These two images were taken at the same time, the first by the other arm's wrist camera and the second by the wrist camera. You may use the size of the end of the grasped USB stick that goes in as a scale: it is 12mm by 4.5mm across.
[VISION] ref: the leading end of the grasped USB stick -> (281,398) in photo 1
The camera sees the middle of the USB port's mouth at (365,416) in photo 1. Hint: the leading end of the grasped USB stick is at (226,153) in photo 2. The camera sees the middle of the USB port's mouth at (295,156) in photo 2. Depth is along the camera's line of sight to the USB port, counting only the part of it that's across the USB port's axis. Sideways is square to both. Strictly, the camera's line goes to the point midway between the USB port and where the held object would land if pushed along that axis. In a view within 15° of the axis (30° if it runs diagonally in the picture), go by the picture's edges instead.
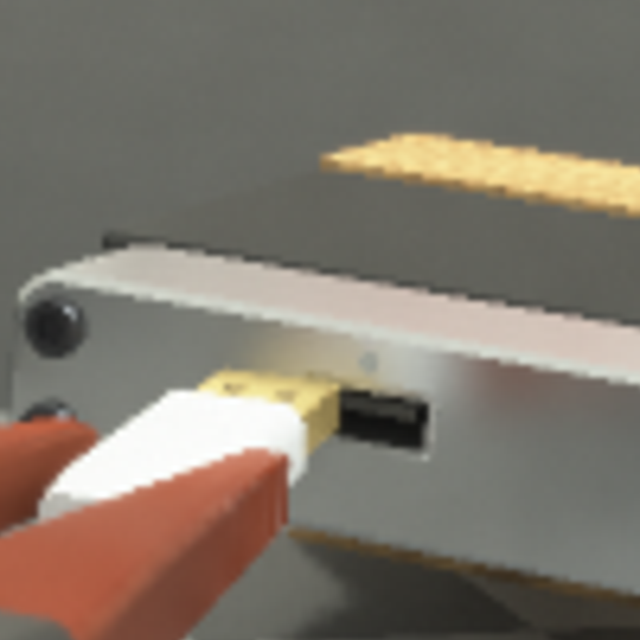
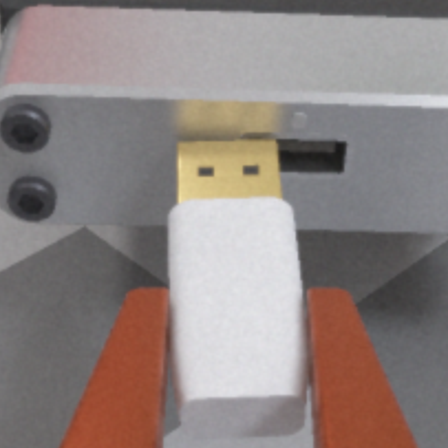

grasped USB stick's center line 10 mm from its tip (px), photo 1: (242,429)
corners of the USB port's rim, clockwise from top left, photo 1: (307,380), (429,402), (424,453), (303,430)
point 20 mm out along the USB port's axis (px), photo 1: (282,459)
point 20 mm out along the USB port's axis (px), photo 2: (304,259)
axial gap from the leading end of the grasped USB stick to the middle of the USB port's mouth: 0.6 mm
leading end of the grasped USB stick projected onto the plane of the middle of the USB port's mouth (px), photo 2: (226,151)
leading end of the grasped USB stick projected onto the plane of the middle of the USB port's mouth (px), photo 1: (283,397)
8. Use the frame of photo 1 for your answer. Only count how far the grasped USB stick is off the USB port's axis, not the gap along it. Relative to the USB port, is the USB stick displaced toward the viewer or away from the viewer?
Away from the viewer
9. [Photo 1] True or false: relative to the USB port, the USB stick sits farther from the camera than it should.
True
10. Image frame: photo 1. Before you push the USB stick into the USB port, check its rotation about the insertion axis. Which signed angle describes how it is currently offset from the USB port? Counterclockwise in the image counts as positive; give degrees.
+2°
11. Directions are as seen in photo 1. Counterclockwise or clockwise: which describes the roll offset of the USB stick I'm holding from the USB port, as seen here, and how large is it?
Counterclockwise, 2°.
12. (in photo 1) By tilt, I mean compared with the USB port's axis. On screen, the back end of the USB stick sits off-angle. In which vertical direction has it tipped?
Down
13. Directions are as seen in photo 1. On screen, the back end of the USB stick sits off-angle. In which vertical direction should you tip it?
Up
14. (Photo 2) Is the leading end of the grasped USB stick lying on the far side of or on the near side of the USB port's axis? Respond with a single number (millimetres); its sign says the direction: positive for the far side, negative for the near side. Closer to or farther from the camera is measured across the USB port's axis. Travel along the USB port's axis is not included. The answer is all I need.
-1.2
